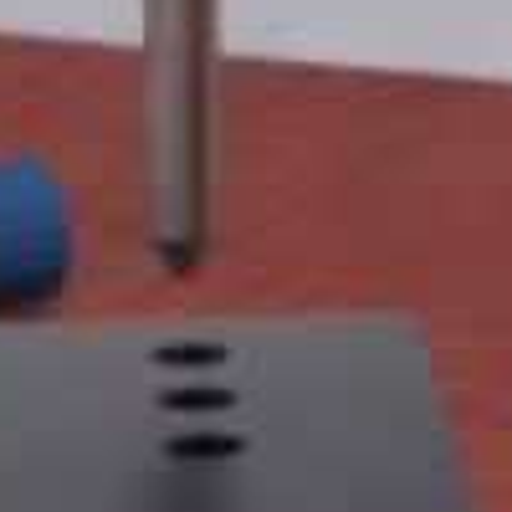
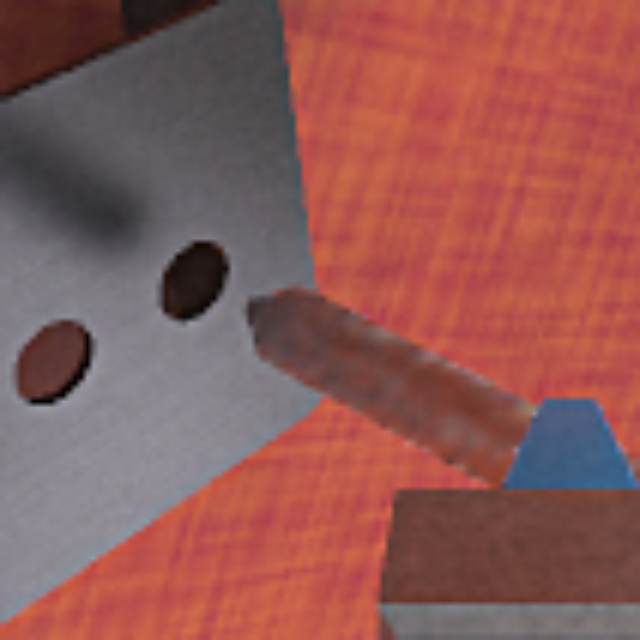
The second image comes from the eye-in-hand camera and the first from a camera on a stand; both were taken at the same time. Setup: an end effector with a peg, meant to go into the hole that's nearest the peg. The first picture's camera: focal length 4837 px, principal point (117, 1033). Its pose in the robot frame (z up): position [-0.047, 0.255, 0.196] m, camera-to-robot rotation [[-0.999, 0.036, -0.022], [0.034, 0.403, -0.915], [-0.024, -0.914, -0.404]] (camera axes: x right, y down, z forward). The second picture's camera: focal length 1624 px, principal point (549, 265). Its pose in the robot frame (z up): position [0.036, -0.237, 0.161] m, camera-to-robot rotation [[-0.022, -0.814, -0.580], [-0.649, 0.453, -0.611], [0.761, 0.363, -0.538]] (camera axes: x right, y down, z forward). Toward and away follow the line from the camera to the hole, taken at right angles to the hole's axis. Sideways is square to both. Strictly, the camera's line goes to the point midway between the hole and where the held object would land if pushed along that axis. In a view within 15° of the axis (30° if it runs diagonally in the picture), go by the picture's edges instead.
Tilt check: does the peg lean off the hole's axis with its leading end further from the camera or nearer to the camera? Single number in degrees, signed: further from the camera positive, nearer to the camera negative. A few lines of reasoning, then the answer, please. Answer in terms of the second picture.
If it were straight, the peg would be seen about 49° from end-on
It's seen about 51° from end-on
Its rear end leans 51 - 49 = 2° further from the camera, so its leading end points nearer to the camera
=> -2

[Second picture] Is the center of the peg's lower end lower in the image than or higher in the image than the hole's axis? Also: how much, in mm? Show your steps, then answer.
Leading end at (250, 306), hole at (194, 281)
Gap along the axis ≈ 9.7 mm
Pushed straight in, it lands at (194, 274)
Its miss has a component of 6.5 px toward the top of the picture
Scale that way ≈ 8.8 px/mm
Offset = 6.5 / 8.8 = 0.7 mm
=> 0.7 mm higher

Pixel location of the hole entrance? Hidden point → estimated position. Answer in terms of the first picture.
(190, 354)

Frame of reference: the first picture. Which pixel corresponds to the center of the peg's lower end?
(181, 277)

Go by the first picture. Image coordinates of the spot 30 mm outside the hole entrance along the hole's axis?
(186, 113)

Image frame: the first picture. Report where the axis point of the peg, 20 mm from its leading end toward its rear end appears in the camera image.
(181, 114)

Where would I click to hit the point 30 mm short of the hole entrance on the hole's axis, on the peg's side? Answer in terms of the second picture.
(379, 387)

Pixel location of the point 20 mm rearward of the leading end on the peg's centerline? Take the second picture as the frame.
(383, 376)

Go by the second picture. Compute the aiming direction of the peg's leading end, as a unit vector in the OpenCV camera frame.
[-0.79, -0.36, 0.50]

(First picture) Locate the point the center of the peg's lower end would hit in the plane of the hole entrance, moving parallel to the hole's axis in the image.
(183, 354)
